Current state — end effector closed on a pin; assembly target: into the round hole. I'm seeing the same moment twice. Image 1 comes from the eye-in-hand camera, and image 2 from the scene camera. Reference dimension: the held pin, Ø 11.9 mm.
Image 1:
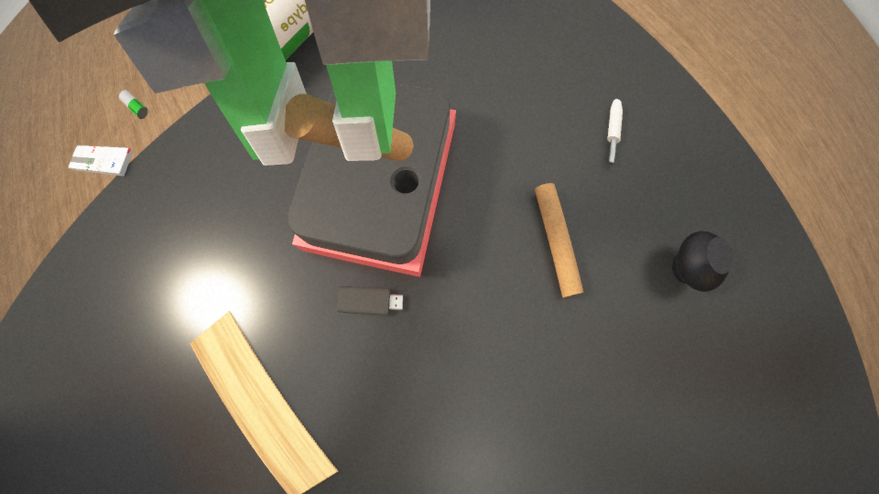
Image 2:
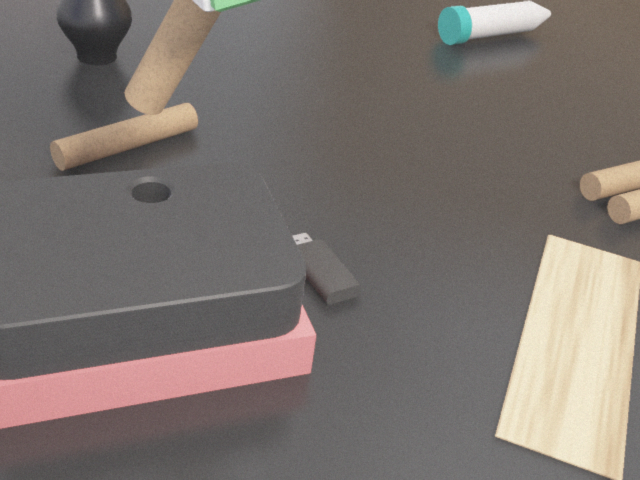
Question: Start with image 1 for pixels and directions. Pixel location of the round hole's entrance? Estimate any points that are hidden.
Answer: (405, 180)
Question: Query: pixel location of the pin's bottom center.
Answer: (399, 146)
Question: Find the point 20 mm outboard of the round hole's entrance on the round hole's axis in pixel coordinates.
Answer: (401, 162)
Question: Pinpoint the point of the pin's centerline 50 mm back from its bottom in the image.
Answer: (325, 123)
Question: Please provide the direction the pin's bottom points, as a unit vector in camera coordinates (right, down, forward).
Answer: [0.33, -0.10, 0.94]
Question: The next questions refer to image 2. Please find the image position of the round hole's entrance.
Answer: (151, 189)
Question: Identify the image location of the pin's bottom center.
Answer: (144, 99)
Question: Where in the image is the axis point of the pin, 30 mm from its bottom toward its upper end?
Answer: (189, 20)
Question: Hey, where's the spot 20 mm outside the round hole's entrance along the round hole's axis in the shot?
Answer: (150, 133)
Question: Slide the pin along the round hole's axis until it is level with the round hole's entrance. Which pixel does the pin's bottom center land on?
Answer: (146, 190)
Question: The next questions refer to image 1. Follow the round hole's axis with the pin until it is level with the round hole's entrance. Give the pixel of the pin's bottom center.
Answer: (405, 177)
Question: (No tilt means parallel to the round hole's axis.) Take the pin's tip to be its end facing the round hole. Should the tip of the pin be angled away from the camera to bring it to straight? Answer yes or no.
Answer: no
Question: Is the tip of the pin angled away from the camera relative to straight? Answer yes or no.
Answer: yes
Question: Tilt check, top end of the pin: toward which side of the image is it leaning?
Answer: Left
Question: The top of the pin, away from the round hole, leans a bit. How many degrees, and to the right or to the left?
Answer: 23° to the left
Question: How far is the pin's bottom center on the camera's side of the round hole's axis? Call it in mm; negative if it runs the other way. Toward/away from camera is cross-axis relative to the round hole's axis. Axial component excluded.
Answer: -1.5
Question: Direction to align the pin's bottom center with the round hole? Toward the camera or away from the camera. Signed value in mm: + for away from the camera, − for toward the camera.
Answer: -1.5
